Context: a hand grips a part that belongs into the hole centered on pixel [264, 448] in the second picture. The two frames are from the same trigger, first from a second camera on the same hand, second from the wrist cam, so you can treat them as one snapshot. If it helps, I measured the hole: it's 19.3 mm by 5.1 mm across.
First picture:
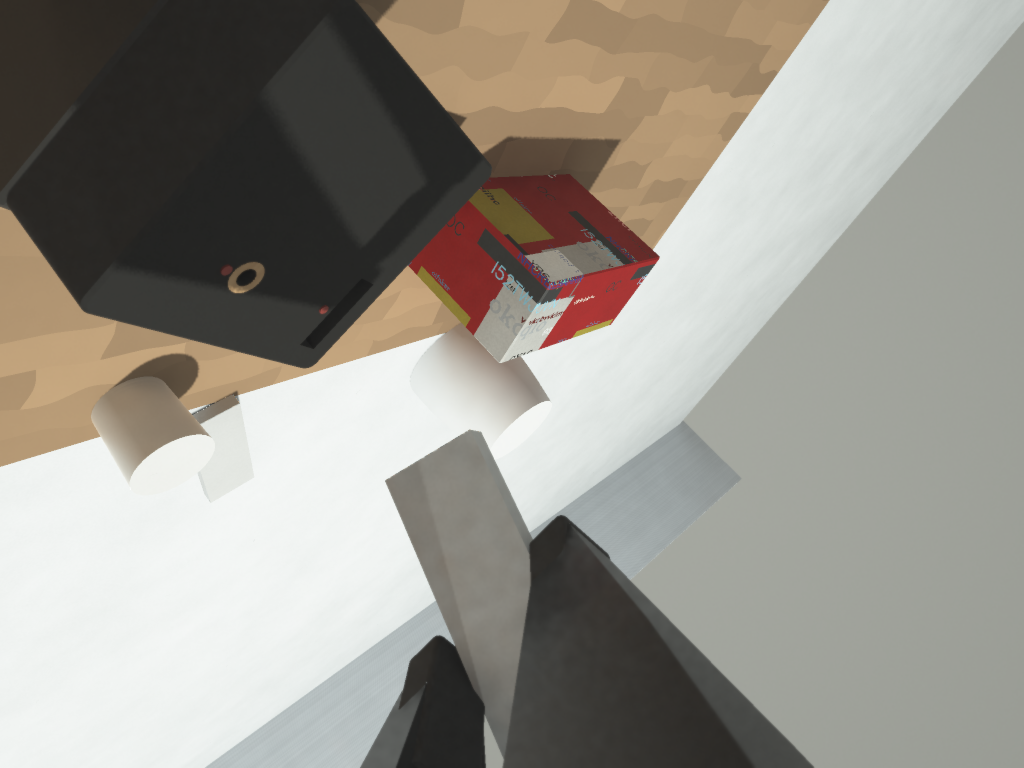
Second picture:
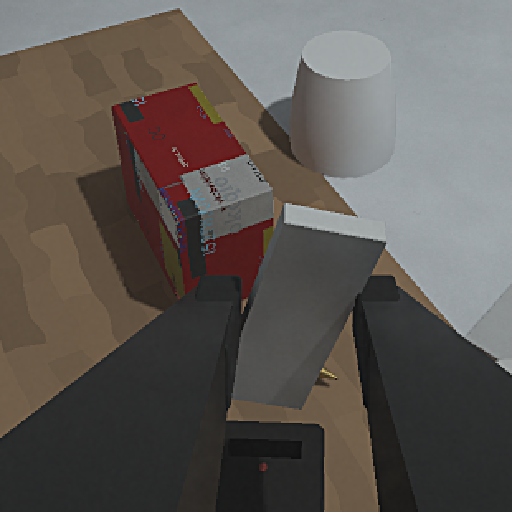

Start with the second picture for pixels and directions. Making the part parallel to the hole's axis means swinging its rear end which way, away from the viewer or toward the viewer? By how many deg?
4 deg away
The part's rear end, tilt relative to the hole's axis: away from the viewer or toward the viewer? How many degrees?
4 deg toward
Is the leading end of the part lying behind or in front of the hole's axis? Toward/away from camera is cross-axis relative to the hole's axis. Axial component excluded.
in front
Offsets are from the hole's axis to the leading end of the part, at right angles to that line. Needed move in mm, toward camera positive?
-11.5 mm
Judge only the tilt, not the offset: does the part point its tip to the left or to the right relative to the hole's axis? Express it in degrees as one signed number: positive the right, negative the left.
-15
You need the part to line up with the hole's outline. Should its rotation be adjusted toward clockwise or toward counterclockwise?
It should be adjusted toward clockwise.
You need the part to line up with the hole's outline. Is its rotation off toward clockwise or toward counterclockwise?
It's off toward counterclockwise.
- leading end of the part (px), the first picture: (432, 455)
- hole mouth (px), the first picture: (337, 314)
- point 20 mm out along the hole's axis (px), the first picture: (394, 380)
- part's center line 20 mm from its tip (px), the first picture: (478, 557)
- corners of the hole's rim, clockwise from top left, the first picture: (361, 278), (373, 284), (313, 349), (300, 344)
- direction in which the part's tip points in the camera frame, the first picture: [-0.43, -0.86, 0.29]
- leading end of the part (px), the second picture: (259, 393)
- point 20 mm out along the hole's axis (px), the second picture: (262, 403)
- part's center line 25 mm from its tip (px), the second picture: (288, 328)
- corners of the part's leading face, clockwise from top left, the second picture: (218, 377), (301, 390), (301, 410), (216, 397)
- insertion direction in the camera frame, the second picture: [0.00, 0.79, 0.61]
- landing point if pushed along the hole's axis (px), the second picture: (263, 491)
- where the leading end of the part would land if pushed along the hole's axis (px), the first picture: (303, 304)
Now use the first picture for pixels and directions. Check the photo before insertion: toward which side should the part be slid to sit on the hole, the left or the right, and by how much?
The right, 3.8 mm
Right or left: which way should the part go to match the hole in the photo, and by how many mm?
Right, 3.8 mm
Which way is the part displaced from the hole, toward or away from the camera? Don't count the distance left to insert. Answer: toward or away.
toward
